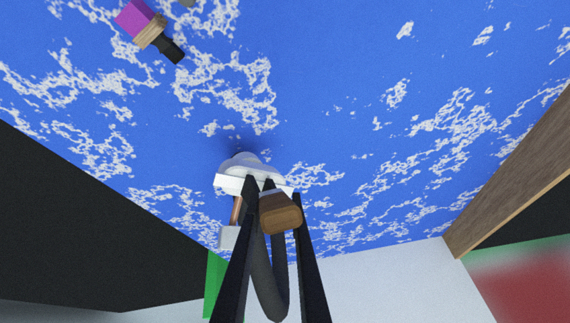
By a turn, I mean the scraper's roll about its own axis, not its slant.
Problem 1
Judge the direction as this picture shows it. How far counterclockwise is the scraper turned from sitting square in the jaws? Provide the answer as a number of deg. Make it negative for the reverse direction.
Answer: 13
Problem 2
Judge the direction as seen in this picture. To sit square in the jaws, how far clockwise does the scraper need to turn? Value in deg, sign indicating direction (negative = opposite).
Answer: 13
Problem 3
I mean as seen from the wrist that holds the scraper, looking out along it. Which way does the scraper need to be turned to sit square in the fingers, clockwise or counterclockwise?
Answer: clockwise
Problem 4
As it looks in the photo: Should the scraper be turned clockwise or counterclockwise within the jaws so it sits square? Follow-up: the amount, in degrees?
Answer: clockwise, 13 degrees
